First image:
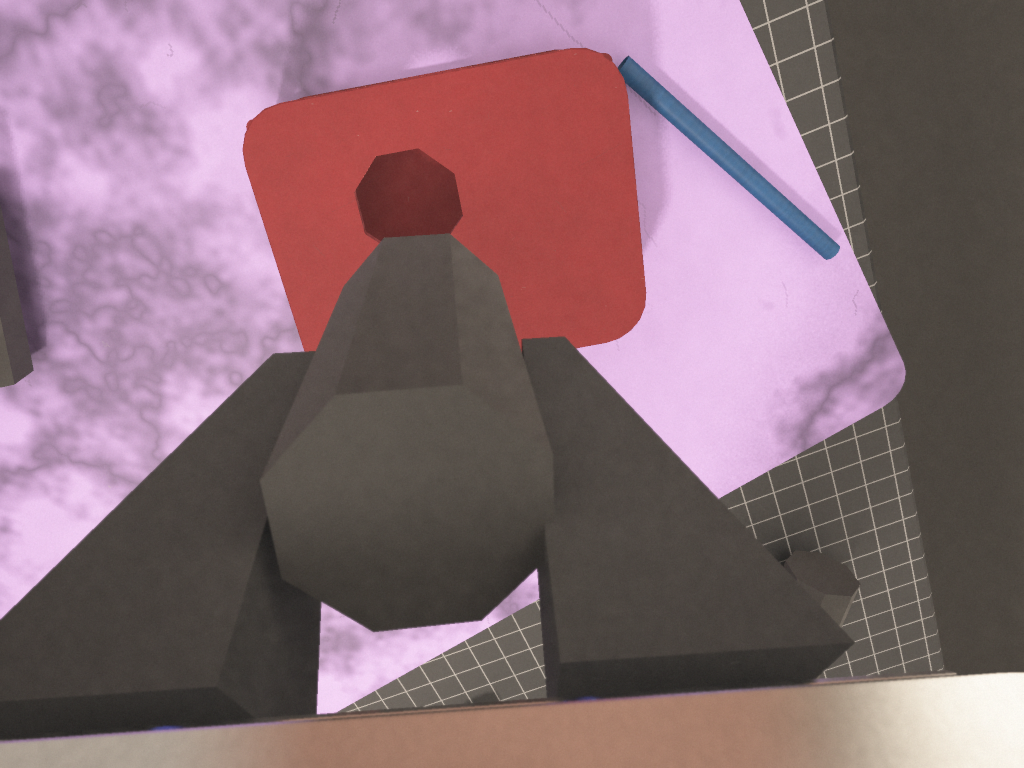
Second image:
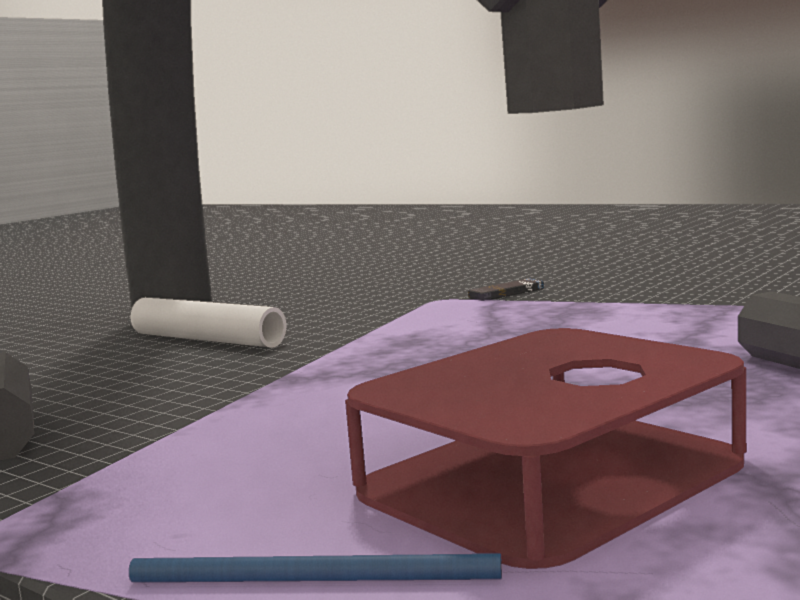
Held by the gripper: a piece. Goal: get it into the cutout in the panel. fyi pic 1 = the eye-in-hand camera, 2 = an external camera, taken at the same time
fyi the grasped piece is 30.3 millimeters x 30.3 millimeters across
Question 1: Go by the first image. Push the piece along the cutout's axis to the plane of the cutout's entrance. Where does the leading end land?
[438, 218]
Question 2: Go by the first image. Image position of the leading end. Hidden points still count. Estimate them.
[424, 311]
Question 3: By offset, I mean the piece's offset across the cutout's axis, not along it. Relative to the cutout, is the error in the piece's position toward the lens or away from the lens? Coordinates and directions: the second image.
Toward the lens
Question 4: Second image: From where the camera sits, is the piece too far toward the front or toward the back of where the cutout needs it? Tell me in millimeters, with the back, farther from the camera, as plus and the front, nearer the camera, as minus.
-2.2 mm
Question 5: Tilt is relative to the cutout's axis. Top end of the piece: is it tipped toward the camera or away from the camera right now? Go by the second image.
toward
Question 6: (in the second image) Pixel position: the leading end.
[556, 108]
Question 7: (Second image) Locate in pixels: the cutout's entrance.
[596, 371]
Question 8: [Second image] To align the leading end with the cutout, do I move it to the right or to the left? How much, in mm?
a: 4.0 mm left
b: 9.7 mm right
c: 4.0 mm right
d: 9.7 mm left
b
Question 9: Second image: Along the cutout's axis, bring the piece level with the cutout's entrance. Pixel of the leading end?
[567, 374]
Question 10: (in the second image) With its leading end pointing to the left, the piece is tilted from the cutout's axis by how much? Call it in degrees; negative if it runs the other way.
-1
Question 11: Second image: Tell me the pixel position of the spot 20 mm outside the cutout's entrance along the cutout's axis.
[594, 315]
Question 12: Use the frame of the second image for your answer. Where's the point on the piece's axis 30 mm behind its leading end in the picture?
[550, 13]
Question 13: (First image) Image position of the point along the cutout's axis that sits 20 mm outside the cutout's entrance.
[404, 217]
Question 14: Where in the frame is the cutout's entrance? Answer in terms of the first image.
[409, 204]
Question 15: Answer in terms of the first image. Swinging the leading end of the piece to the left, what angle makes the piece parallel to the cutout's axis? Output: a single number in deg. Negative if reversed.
-2
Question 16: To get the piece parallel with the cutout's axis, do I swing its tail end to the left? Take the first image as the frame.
Yes
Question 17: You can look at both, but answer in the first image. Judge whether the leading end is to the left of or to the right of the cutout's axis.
Right
